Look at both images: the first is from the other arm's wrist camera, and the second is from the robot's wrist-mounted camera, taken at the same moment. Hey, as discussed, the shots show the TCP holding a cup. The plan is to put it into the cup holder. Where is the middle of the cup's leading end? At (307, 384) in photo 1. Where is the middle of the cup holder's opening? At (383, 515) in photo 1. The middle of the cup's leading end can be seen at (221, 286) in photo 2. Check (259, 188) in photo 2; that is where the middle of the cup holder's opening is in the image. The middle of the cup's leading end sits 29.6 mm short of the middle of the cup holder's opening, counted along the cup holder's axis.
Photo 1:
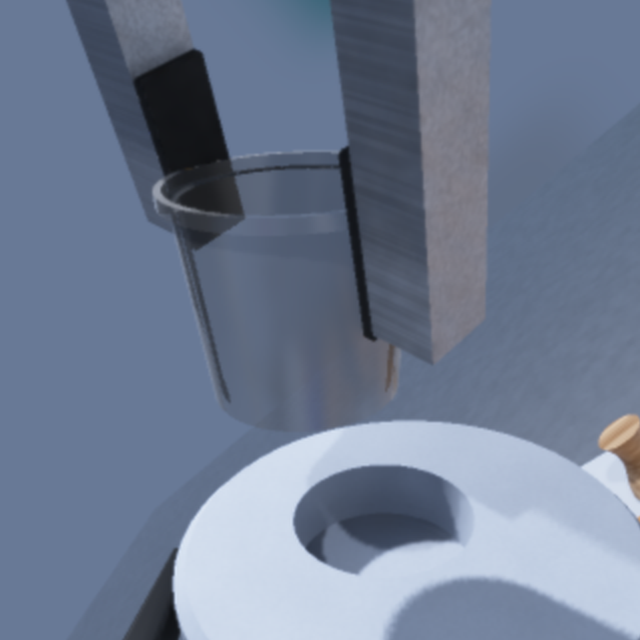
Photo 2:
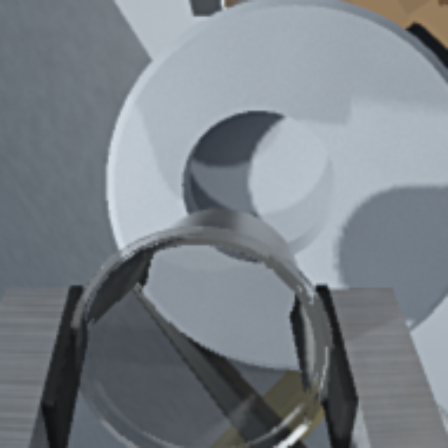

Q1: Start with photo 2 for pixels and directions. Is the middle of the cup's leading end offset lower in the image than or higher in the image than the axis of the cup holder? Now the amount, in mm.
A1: Lower, 11.7 mm
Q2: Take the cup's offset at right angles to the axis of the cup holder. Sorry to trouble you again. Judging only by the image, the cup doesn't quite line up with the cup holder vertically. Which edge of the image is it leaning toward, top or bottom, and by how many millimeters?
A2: Bottom, 11.7 mm
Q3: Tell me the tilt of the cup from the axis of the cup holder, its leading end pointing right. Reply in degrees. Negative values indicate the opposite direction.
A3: 0
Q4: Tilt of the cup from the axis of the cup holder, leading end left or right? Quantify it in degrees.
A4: 0°
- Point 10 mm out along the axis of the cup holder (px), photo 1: (383, 469)
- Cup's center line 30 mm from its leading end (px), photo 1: (292, 182)
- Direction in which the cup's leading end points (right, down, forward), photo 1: [0.03, 0.84, 0.54]
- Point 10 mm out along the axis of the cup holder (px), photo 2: (256, 198)
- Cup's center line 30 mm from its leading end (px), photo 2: (199, 358)
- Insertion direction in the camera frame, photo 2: [0.17, -0.22, 0.96]
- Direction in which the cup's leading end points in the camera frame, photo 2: [0.17, -0.22, 0.96]
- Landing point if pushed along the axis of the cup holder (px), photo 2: (234, 241)
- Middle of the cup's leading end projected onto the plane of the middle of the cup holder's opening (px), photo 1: (317, 534)
